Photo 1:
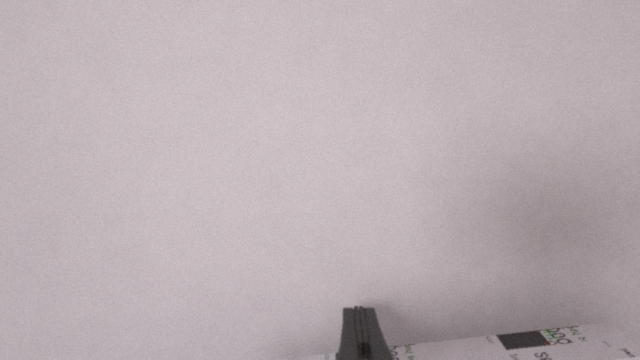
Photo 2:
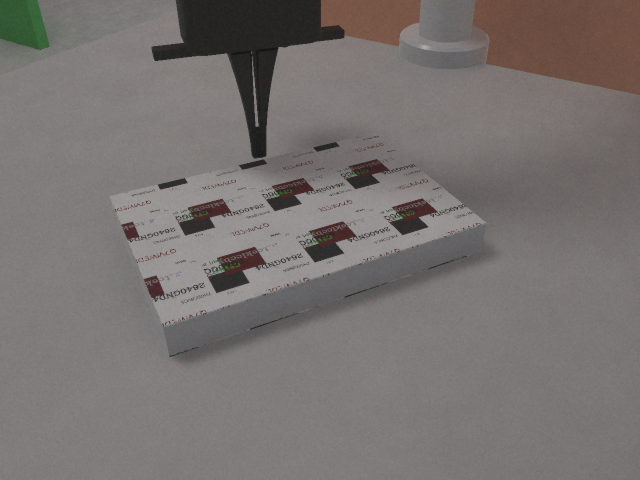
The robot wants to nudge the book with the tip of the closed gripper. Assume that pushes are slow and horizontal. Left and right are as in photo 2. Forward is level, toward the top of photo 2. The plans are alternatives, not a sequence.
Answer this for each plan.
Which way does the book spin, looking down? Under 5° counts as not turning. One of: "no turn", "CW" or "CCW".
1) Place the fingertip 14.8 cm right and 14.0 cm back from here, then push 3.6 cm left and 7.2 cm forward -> CCW
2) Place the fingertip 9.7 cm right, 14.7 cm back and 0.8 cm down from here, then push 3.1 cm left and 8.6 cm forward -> CCW
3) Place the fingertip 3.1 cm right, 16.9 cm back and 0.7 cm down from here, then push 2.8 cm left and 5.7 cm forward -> CW
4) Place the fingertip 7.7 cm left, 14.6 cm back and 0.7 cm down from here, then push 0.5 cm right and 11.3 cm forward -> CW
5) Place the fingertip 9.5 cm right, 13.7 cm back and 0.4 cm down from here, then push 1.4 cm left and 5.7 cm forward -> CCW
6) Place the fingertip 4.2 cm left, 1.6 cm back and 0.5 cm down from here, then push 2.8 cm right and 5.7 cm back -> CCW
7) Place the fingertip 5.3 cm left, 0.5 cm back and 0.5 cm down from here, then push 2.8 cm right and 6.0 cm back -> CCW
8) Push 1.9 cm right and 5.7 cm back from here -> no turn
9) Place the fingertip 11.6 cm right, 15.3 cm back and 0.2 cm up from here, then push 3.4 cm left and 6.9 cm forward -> CCW
